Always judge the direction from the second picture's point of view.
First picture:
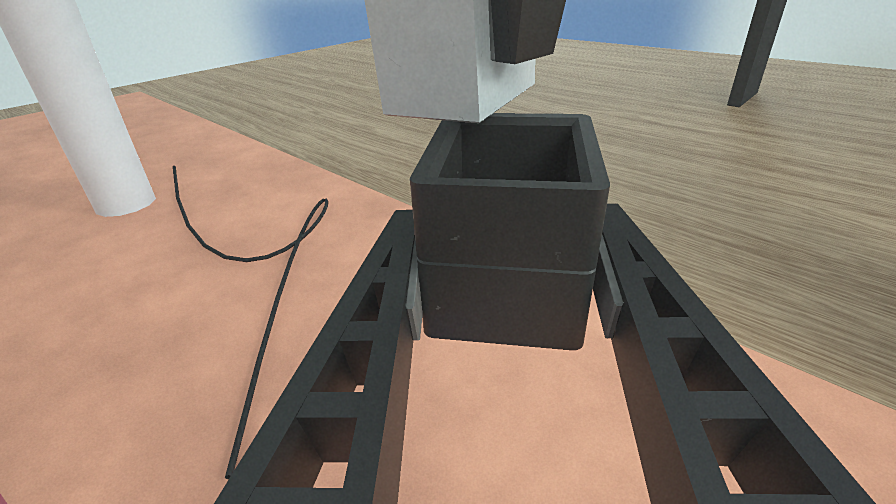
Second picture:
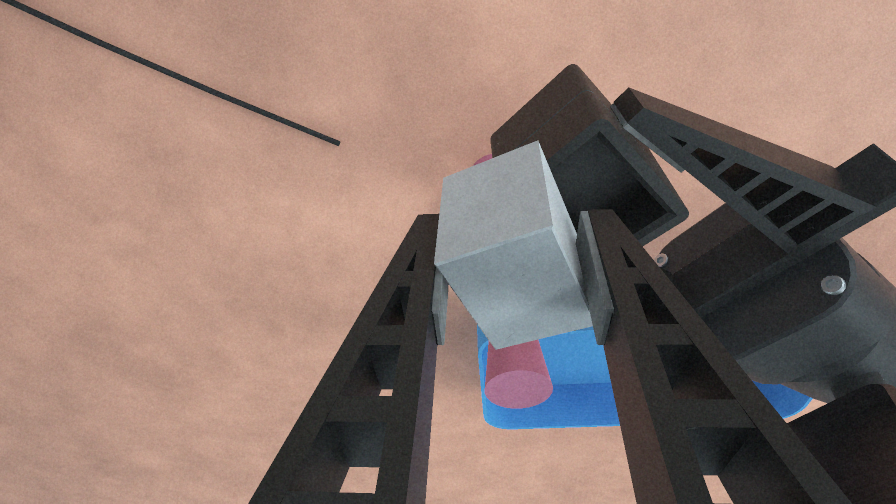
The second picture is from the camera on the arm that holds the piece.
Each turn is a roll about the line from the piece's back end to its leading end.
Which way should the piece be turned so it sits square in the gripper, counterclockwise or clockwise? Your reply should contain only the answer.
Clockwise
